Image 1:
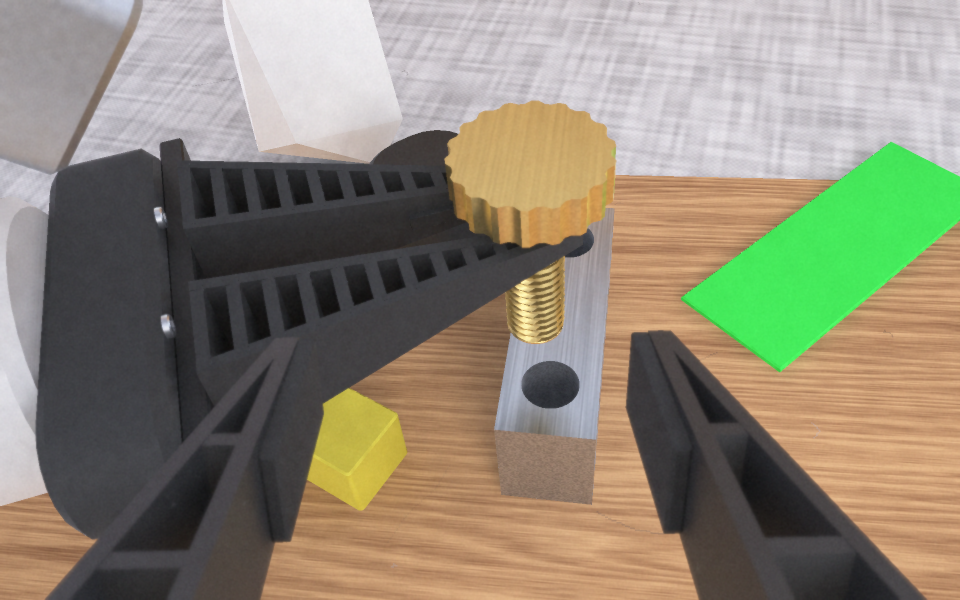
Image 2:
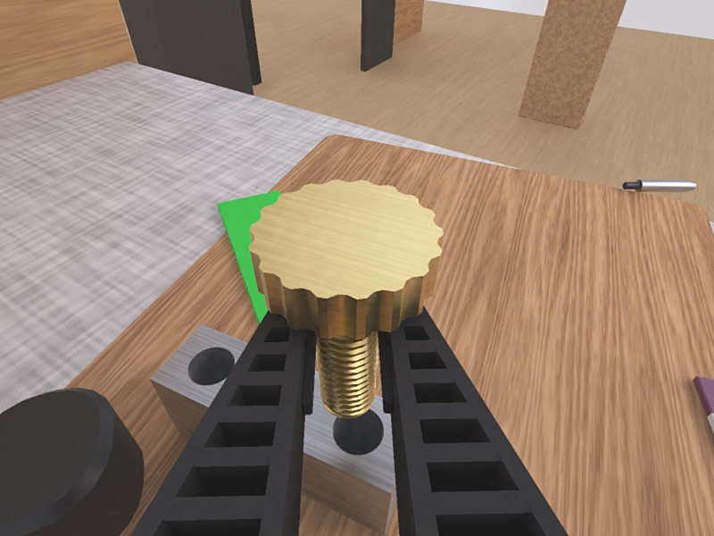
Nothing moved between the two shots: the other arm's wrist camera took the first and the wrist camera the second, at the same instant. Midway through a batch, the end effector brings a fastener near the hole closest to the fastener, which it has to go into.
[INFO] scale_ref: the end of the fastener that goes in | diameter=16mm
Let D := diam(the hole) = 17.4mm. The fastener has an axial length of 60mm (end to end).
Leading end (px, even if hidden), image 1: (535, 323)
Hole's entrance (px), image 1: (550, 384)
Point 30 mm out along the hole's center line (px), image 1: (549, 320)
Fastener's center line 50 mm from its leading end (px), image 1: (531, 186)
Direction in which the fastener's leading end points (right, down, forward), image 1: [0.07, 0.65, 0.75]
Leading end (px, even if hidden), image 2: (347, 395)
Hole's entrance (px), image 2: (358, 429)
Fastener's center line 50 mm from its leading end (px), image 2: (346, 267)
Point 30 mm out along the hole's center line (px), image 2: (359, 378)
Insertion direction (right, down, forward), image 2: [-0.01, 0.74, 0.67]
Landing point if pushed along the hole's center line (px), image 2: (348, 437)
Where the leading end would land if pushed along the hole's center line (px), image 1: (537, 378)
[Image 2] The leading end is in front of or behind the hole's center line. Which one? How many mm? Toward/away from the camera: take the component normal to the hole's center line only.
In front, 2.9 mm
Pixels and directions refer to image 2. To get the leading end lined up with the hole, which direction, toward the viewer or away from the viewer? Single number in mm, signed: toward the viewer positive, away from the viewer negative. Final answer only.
-2.9
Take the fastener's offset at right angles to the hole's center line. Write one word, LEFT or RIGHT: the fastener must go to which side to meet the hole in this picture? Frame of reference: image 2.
RIGHT
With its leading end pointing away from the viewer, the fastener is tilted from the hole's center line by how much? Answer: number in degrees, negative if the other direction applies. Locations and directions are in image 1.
0
